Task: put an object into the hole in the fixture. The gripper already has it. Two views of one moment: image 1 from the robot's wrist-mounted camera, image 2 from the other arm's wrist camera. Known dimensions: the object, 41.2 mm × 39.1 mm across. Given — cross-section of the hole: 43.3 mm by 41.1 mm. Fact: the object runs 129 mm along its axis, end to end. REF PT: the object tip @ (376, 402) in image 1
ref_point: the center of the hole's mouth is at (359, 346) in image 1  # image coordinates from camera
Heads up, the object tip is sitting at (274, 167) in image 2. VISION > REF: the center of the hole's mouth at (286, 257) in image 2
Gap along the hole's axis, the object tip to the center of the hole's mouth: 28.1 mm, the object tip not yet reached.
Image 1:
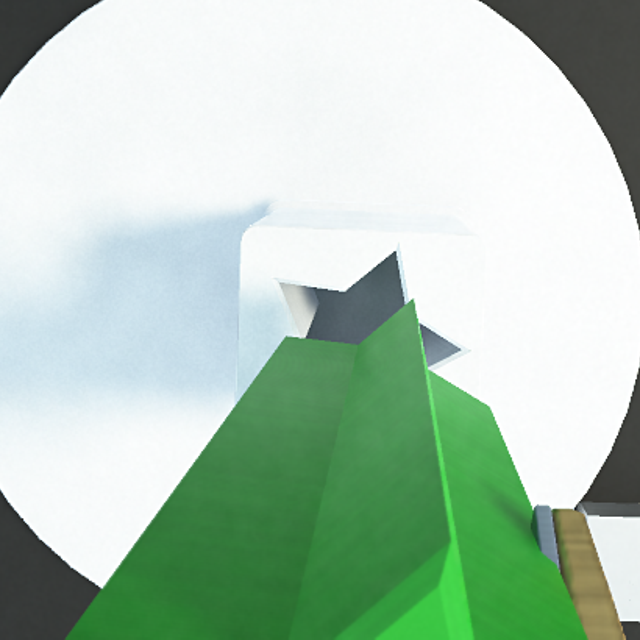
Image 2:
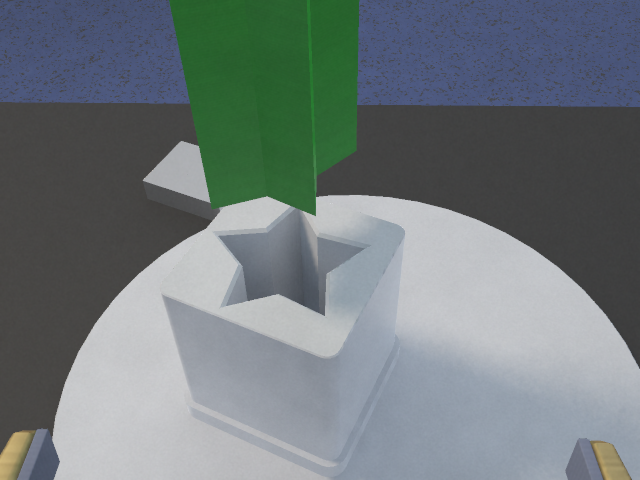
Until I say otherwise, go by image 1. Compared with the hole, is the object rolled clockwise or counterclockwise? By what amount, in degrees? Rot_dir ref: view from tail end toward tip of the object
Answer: 1° counterclockwise
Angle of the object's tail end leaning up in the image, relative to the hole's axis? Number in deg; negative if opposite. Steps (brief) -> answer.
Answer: Tip at (376, 402)
50 mm back along its center line: (369, 481)
If it were straight, that would be at (373, 497)
The difference has a component of 15.2 px up in the image
At about 6.9 px/mm, that's 15.2 / 6.9 = 2.2 mm
Its tail end leans asin(2.2 / 50) = 3° that way, so its tip points down in the image
Answer: 3
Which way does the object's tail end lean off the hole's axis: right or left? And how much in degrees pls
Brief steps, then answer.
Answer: Tip at (376, 402)
50 mm back along its center line: (369, 481)
If it were straight, that would be at (373, 497)
The difference has a component of 4.2 px left
At about 7.1 px/mm, that's 4.2 / 7.1 = 0.6 mm
Its tail end leans asin(0.6 / 50) = 1° that way, so its tip points right
Answer: 1° left
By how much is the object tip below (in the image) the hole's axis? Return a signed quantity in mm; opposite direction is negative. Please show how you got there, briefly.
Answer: Tip at (376, 402), hole at (359, 346)
Gap along the axis ≈ 28.1 mm
Pushed straight in, it lands at (377, 368)
Its miss has a component of 22.3 px down in the image
Scale that way ≈ 4.47 px/mm
Offset = 22.3 / 4.47 = 5.0 mm
Answer: 5.0
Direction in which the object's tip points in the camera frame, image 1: [0.01, -0.05, 1.00]
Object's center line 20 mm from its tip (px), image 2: (268, 105)
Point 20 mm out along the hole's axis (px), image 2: (282, 206)
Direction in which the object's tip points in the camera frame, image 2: [0.02, 0.66, 0.75]
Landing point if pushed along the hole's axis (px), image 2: (281, 241)
